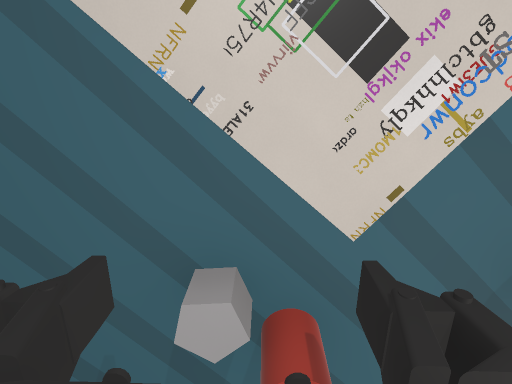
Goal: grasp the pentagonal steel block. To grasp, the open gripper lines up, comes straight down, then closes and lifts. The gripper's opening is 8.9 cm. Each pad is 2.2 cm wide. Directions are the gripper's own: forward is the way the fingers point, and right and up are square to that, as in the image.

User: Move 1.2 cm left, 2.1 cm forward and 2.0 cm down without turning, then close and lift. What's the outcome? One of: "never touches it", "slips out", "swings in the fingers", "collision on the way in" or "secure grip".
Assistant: secure grip
